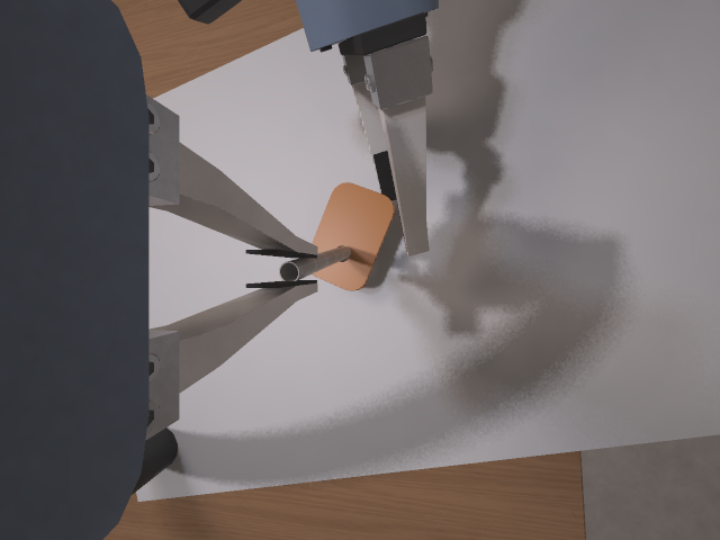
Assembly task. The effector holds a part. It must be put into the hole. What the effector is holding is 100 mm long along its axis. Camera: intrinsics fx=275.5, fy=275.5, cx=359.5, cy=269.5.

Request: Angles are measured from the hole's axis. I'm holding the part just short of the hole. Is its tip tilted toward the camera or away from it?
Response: Away from the camera.
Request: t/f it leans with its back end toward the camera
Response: true
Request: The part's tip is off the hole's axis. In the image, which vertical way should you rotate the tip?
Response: Down
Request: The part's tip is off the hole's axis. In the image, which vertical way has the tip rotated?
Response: Up
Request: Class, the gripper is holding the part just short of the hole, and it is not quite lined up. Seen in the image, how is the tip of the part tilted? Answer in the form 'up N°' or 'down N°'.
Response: up 8°
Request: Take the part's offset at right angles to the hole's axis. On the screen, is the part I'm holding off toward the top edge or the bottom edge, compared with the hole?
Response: top
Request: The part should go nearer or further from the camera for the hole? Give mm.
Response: Further, 2.9 mm.
